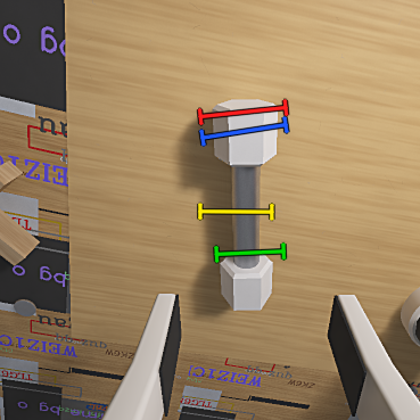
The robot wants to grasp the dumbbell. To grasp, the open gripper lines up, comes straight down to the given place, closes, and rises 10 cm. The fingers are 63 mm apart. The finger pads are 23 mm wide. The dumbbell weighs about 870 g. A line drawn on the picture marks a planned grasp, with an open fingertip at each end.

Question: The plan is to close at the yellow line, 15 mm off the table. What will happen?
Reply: It's held firmly, and lifts cleanly.
